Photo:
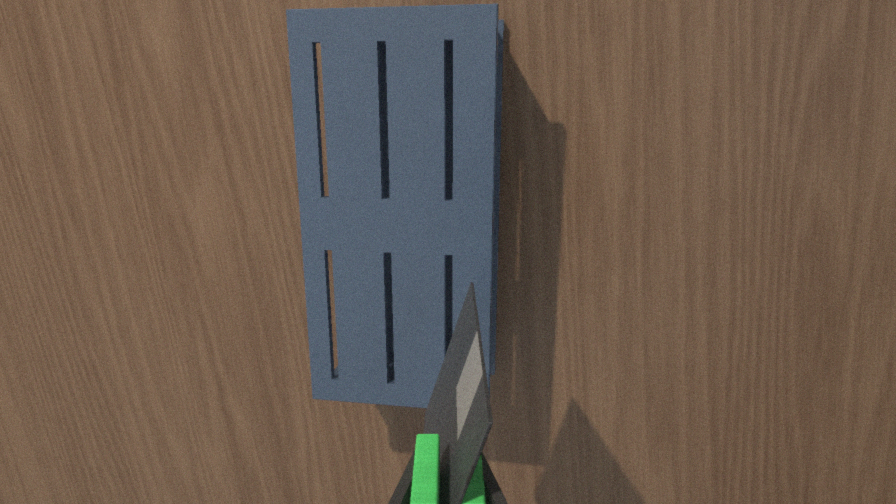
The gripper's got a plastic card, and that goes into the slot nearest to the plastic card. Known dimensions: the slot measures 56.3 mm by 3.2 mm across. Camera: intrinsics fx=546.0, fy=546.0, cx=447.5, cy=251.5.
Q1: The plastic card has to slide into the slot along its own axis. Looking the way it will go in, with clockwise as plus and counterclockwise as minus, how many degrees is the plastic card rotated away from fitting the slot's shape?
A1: +17.8°
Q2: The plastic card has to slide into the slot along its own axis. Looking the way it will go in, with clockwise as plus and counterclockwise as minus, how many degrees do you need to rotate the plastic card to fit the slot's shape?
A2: -17.8°
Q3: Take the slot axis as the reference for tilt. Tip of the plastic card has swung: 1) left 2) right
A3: 1
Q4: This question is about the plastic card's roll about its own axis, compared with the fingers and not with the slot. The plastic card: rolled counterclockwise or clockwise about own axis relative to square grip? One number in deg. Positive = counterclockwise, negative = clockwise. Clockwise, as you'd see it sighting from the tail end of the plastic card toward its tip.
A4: -17.8
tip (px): (448, 350)
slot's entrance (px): (448, 323)
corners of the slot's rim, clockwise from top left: (444, 254), (452, 255), (452, 388), (444, 388)
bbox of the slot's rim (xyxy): [444, 254, 452, 388]
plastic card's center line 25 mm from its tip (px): (448, 384)
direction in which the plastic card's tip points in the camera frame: [0.00, -0.27, 0.96]
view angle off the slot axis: 23.7°
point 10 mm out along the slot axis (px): (444, 333)
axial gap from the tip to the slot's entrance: 20.2 mm
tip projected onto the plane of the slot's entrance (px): (456, 328)
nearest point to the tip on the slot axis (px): (439, 345)
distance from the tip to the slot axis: 3.6 mm
